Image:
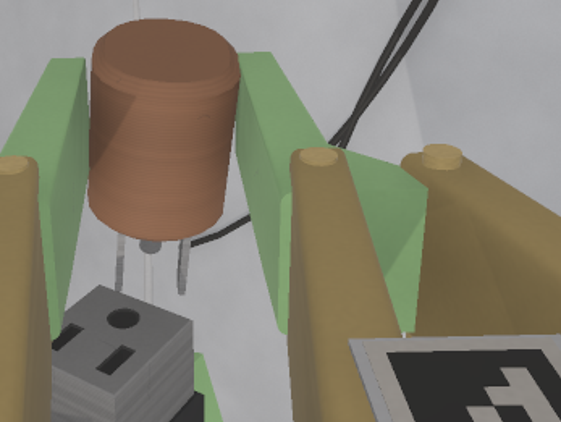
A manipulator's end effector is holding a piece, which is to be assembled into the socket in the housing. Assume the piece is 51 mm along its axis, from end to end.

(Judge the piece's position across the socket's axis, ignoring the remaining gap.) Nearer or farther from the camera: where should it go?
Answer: nearer

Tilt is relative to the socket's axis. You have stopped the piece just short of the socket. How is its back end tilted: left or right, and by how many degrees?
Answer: Right, 5°

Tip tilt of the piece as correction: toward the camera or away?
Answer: As correction, the tip should be tilted 9° toward the camera.

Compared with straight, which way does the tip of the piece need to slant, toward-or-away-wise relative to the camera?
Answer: Toward the camera

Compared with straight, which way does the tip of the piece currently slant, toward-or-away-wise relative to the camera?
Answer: Away from the camera

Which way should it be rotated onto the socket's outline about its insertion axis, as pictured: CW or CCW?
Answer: CW

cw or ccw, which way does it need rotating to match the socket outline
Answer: cw

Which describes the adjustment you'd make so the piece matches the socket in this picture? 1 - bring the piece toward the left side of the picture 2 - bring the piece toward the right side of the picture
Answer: 1
